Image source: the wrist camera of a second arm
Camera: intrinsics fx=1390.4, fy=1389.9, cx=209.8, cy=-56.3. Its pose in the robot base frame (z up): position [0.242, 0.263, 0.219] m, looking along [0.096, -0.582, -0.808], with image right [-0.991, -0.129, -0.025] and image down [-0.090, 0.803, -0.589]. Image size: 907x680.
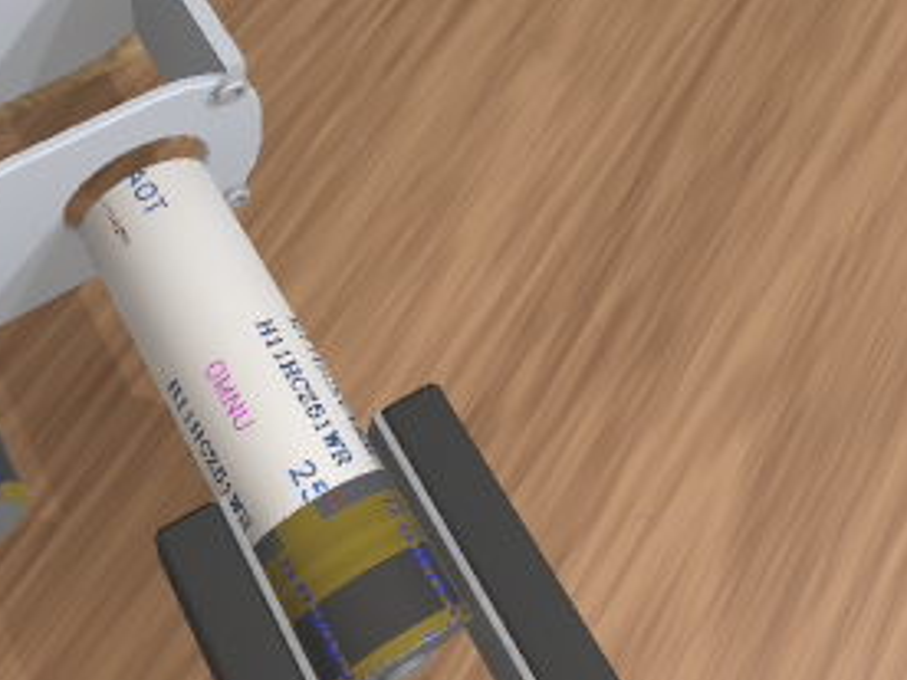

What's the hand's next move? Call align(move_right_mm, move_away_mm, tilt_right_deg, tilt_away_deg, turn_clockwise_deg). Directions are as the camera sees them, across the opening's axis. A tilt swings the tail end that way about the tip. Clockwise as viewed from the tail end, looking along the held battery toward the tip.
align(0.2, 0.0, 0, 0, 0)
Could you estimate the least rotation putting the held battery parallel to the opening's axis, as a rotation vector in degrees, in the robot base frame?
[0, 0, 0]
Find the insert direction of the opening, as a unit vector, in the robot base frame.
[0.58, -0.81, 0.00]
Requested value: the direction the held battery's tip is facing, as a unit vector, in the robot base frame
[0.58, -0.81, 0.01]
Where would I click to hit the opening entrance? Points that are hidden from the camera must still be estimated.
[136, 188]
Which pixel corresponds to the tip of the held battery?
[142, 201]
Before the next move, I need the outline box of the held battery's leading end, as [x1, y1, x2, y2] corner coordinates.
[78, 156, 204, 244]
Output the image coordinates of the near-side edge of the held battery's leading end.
[127, 174]
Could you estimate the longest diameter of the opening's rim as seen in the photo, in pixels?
157
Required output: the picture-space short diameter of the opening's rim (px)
66
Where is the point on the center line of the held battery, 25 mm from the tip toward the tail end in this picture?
[223, 346]
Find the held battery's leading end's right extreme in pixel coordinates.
[204, 165]
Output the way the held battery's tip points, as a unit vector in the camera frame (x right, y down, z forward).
[-0.47, -0.71, 0.52]
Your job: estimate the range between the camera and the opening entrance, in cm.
21.0 cm
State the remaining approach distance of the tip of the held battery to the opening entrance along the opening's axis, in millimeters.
2.3 mm
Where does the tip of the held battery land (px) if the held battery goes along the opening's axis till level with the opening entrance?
[135, 188]
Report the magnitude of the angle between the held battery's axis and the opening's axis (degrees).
0
